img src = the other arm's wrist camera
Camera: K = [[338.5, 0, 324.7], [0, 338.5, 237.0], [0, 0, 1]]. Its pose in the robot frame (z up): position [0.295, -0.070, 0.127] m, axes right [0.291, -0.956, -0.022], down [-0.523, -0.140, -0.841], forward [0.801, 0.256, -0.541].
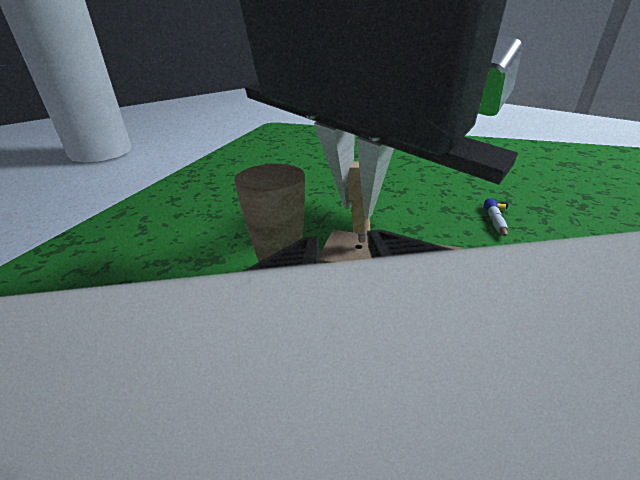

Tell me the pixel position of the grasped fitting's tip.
(361, 240)

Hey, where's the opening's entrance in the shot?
(358, 246)

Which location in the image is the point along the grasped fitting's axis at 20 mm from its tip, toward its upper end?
(360, 210)

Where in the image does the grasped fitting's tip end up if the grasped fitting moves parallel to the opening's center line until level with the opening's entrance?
(361, 247)

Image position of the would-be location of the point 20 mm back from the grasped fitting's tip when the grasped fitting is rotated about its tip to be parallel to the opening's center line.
(363, 211)

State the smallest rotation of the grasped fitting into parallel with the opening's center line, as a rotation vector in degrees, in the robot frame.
[5, -3, 0]

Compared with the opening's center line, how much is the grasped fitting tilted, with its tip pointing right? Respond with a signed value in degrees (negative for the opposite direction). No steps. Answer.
+4

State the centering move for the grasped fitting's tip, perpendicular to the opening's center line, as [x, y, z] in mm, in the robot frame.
[0.7, 1.9, 0.0]

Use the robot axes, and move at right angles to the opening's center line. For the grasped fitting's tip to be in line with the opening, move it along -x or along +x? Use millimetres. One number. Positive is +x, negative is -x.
+1

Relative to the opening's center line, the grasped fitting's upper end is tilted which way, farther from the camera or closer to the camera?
Farther
